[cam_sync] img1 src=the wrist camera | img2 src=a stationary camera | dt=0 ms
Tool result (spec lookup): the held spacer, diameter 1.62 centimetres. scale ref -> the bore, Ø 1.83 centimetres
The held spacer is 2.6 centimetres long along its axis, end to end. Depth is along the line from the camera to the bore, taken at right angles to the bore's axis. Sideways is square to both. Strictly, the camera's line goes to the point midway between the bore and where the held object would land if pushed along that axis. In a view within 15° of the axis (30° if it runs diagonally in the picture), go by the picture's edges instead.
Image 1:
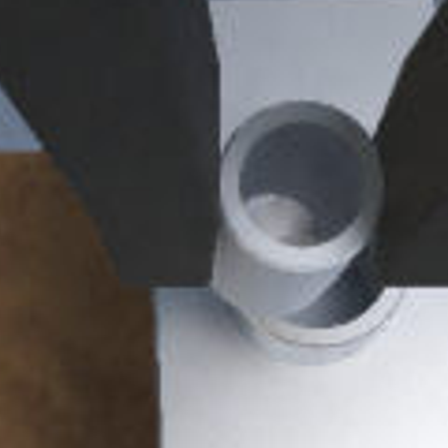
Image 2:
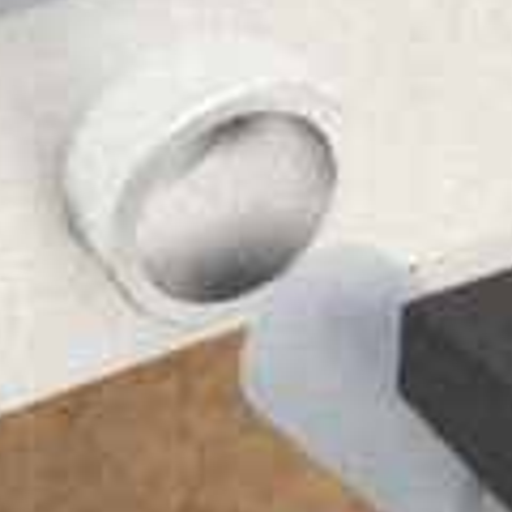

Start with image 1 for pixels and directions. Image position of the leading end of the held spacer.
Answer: (269, 246)
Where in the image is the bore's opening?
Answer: (317, 257)
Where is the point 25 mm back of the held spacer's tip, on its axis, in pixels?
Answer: (301, 186)
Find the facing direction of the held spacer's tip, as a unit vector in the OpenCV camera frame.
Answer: [-0.02, 0.02, 1.00]
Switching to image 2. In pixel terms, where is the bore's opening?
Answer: (238, 208)
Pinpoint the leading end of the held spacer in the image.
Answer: (320, 331)
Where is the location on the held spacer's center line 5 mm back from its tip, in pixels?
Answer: (360, 362)
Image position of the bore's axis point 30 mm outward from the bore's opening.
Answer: (434, 419)
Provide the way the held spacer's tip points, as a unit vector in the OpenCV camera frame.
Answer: [-0.65, -0.48, 0.59]
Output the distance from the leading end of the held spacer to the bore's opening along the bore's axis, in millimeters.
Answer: 9.5 mm
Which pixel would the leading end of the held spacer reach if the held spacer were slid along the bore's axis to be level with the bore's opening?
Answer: (261, 267)
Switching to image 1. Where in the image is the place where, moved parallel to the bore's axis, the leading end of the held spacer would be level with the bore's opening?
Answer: (262, 275)
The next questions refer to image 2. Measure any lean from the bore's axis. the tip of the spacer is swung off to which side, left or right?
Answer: left
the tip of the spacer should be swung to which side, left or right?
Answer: right
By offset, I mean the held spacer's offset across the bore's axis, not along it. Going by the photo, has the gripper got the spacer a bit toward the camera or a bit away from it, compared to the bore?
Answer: A bit away from the camera, 6.9 mm.
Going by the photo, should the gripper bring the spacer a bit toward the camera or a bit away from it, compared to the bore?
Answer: A bit toward the camera, 6.9 mm.
